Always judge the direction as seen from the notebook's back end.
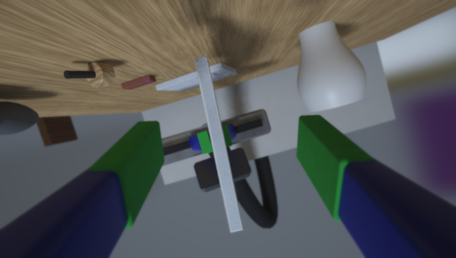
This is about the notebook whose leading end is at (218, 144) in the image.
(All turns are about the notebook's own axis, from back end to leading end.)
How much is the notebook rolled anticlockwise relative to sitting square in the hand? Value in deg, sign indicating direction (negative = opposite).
5
